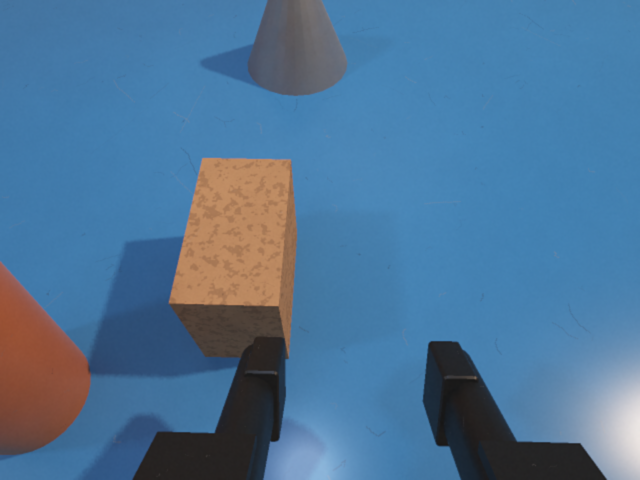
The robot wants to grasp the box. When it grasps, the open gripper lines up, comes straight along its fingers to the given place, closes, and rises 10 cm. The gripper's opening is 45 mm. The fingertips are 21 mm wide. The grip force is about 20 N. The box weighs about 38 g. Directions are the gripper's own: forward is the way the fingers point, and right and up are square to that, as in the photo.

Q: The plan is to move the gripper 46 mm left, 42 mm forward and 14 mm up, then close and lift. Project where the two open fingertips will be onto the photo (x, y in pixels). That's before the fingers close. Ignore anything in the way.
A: (181, 276) and (291, 278)

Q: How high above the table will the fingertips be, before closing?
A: 41 mm

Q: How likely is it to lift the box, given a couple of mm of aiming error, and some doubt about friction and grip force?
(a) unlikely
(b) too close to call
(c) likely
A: c
